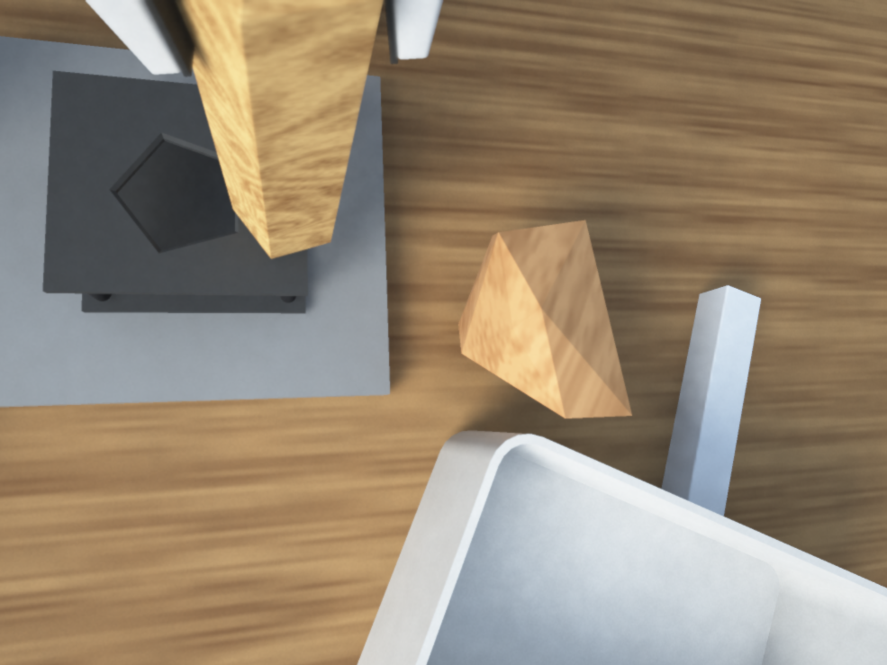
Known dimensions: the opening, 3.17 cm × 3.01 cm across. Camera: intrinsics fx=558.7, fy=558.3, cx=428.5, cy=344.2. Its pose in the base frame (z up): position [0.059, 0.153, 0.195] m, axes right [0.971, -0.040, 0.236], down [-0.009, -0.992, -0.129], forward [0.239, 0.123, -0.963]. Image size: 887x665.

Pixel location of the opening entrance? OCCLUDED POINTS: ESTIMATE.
(182, 193)
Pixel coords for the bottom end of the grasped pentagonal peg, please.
(287, 212)
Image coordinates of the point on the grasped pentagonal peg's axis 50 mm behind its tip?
(285, 122)
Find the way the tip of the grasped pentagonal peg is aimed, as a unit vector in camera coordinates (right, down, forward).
[-0.24, 0.13, 0.96]
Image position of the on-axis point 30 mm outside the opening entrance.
(156, 140)
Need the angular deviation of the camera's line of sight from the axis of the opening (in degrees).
23.6°
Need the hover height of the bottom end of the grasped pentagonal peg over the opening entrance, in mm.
0.2 mm
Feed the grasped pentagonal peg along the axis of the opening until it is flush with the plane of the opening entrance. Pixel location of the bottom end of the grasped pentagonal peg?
(287, 213)
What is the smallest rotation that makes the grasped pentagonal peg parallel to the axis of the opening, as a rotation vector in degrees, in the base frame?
[0, 0, 0]
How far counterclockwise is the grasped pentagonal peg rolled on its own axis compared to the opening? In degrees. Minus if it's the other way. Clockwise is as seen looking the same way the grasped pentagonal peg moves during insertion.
0.0
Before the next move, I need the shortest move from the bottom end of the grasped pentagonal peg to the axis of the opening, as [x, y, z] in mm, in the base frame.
[-27.7, 4.2, 0.0]
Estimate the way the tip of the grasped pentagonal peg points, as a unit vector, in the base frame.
[0.00, 0.00, -1.00]
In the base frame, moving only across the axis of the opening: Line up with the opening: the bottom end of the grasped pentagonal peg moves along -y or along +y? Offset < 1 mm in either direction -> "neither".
+y
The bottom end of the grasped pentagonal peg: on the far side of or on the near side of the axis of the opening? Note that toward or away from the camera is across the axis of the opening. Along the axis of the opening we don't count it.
Near side
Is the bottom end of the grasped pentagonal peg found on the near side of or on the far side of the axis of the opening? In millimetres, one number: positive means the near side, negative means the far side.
+10.7
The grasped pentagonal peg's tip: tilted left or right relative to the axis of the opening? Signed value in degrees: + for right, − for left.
0.0
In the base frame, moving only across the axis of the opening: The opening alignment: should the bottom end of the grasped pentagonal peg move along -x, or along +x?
-x
